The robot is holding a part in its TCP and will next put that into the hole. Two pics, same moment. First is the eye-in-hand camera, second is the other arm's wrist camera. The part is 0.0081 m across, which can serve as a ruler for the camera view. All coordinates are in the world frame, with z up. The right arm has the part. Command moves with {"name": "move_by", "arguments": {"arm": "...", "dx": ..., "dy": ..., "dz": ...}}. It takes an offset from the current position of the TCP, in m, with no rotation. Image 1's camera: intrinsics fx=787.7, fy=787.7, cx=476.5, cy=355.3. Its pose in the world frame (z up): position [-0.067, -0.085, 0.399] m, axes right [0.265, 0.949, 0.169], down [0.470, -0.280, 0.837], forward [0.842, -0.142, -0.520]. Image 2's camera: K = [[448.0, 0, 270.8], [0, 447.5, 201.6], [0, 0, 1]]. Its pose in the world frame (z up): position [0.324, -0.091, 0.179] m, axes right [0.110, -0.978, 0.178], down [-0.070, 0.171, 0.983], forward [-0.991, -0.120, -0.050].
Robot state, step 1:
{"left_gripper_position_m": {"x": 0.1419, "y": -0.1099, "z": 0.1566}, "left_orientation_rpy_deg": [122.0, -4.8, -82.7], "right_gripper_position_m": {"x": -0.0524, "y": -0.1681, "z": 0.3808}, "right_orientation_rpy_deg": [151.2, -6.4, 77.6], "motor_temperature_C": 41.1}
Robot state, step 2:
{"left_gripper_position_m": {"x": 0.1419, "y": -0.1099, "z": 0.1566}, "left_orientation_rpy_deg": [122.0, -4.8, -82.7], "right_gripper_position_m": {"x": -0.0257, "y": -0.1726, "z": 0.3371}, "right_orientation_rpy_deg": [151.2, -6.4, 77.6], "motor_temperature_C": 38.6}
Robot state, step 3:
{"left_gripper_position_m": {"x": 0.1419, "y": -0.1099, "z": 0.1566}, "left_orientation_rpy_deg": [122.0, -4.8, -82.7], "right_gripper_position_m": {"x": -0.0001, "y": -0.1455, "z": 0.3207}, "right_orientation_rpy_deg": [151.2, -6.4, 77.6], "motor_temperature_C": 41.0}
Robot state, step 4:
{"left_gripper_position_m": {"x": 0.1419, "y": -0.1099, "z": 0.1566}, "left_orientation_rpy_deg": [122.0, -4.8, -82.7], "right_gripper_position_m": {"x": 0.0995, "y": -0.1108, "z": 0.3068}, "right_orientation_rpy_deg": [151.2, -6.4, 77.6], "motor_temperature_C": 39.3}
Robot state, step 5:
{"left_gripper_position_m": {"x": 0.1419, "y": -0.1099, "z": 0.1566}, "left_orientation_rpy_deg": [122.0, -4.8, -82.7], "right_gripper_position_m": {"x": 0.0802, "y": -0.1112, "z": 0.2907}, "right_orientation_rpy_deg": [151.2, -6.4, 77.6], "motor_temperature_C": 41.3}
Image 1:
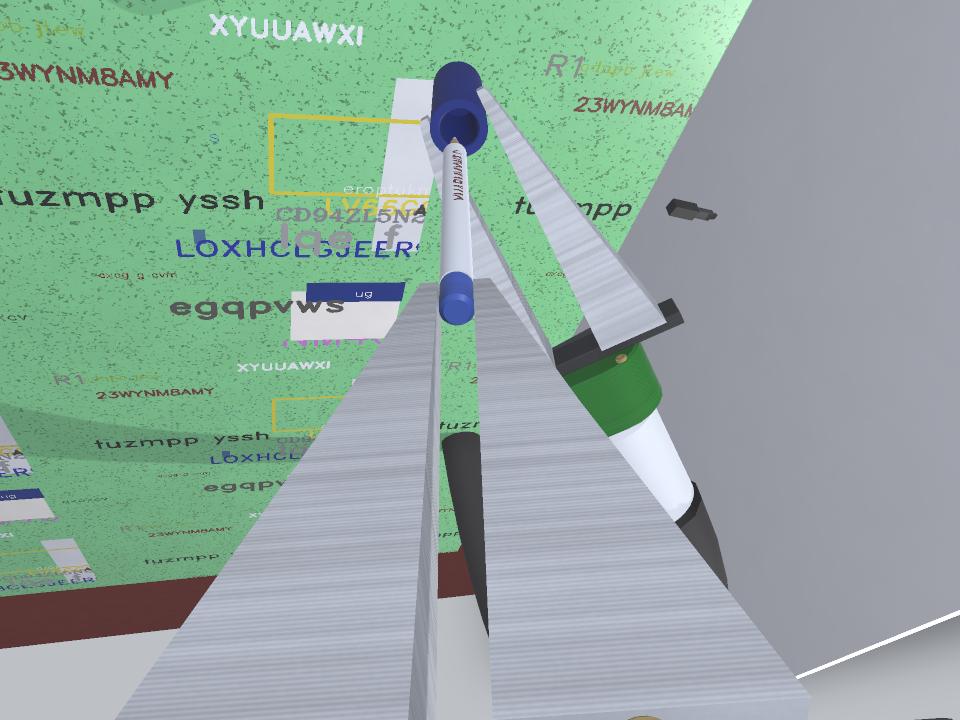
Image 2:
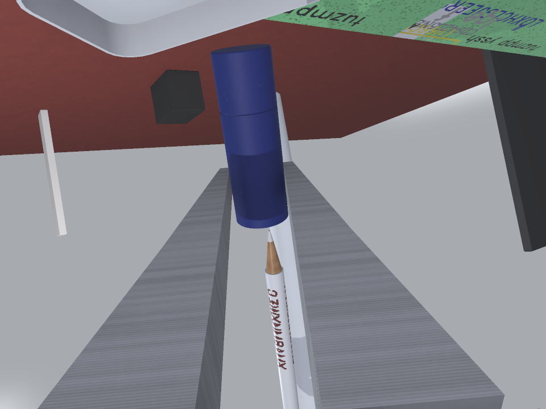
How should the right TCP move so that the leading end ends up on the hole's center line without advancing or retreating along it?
{"name": "move_by", "arguments": {"arm": "right", "dx": -0.0006, "dy": 0.0020, "dz": -0.0003}}
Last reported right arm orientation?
[151.2, -6.4, 77.6]
